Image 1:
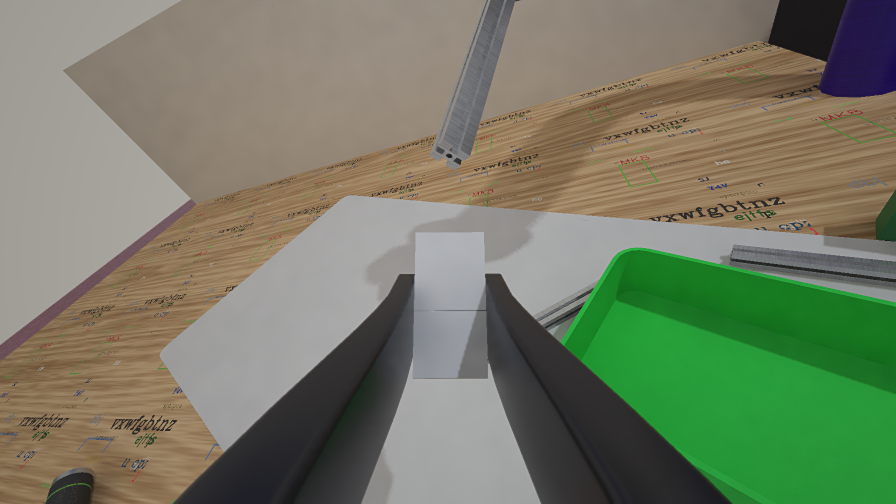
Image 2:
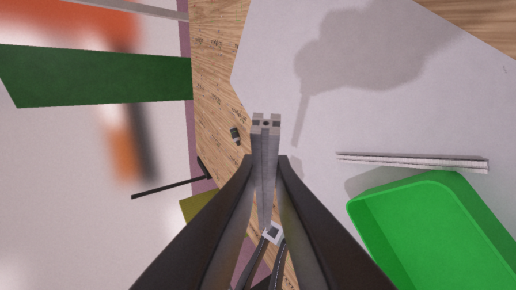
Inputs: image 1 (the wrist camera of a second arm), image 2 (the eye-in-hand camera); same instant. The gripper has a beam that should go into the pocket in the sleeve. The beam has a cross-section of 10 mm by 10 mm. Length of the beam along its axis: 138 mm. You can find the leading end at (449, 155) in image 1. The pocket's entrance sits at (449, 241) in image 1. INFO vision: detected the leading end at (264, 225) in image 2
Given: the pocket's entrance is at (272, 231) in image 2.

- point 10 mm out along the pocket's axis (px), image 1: (449, 210)
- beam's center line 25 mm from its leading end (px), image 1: (467, 100)
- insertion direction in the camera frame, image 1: [0.00, 0.97, -0.23]
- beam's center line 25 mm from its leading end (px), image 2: (265, 217)
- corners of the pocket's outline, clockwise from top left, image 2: (271, 224), (279, 229), (274, 238), (266, 233)
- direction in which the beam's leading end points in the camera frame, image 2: [0.03, 0.61, 0.80]
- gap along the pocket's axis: 28.6 mm
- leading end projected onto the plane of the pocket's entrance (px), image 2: (272, 231)
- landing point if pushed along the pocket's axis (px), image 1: (449, 241)

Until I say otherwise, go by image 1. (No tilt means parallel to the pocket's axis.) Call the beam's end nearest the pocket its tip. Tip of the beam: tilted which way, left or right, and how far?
15° to the left

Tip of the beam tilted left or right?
Left

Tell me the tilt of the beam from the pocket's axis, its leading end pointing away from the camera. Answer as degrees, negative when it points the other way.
-10

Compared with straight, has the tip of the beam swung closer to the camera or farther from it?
closer

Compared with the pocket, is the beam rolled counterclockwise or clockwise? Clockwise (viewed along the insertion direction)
counterclockwise

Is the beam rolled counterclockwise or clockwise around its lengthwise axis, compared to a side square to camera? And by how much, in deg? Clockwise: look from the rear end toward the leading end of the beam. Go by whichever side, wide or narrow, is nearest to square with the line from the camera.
17° counterclockwise
